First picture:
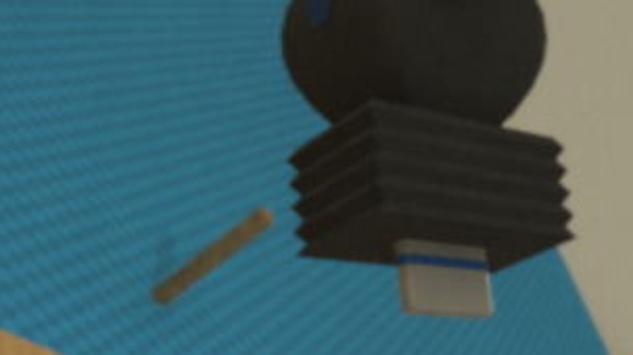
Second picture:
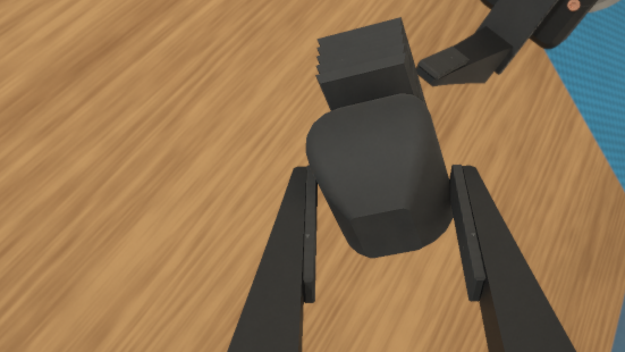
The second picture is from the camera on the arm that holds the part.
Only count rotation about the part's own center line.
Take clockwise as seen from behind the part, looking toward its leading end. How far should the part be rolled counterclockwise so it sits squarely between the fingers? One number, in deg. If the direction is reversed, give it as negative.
-17
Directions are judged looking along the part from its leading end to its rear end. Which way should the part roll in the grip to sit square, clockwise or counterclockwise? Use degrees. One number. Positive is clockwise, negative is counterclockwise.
-17
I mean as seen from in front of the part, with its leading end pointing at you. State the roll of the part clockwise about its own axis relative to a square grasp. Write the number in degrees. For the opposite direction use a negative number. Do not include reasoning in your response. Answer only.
17
